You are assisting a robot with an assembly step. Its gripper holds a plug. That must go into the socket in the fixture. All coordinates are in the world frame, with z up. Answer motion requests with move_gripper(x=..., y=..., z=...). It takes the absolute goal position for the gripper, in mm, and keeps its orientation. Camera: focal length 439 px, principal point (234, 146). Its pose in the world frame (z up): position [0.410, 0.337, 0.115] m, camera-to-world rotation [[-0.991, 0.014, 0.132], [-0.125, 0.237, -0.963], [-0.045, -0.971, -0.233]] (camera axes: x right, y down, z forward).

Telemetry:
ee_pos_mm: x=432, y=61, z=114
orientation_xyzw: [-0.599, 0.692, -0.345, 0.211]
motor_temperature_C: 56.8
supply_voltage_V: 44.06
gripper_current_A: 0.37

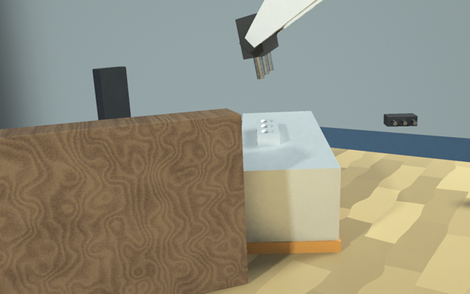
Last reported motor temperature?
56.8 C
